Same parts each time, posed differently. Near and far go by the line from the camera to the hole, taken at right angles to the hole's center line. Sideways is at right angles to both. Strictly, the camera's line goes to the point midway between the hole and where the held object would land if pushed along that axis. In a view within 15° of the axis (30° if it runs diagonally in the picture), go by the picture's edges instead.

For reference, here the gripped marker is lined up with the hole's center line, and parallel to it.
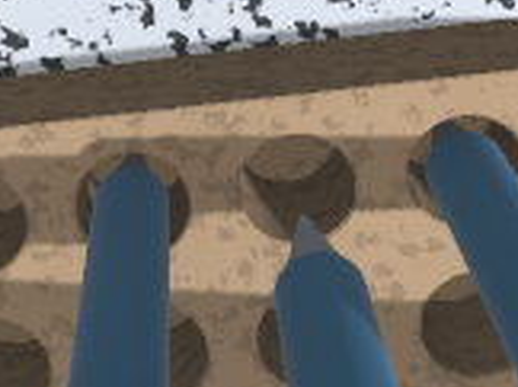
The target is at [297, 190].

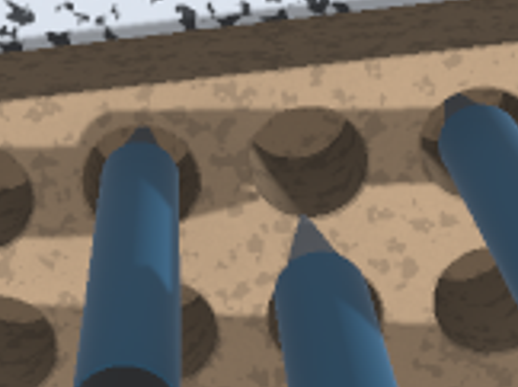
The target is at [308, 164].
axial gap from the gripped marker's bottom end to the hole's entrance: 8.9 mm

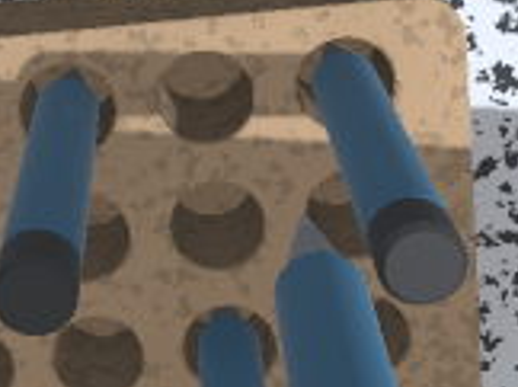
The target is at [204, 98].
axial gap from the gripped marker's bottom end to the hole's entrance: 55.1 mm

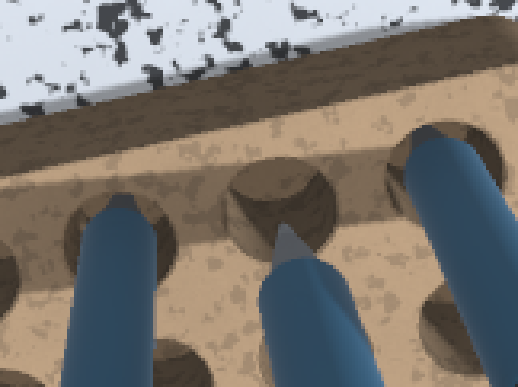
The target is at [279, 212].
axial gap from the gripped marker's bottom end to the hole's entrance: 11.6 mm

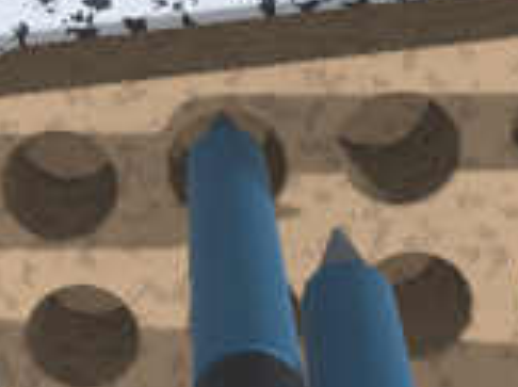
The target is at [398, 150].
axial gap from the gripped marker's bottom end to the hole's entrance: 7.2 mm

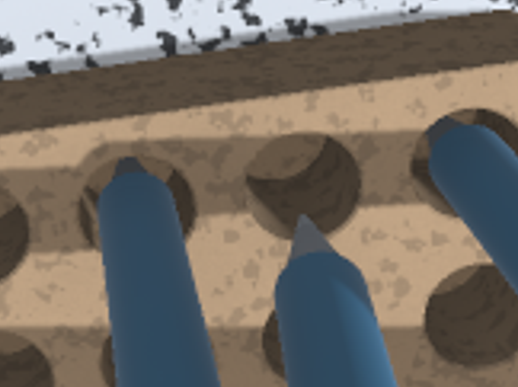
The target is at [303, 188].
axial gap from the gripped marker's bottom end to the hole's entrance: 9.3 mm

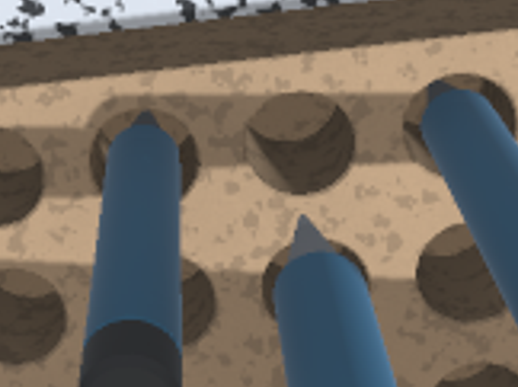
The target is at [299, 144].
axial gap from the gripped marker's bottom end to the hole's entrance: 24.9 mm

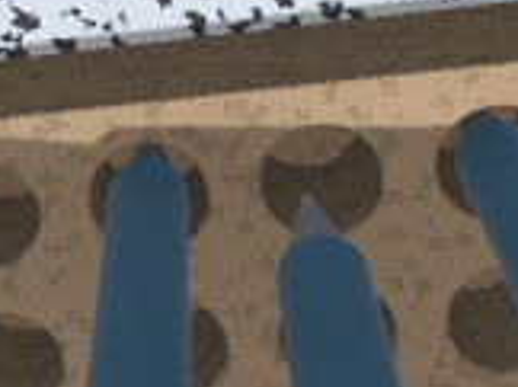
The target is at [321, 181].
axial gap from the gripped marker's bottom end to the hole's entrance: 3.1 mm
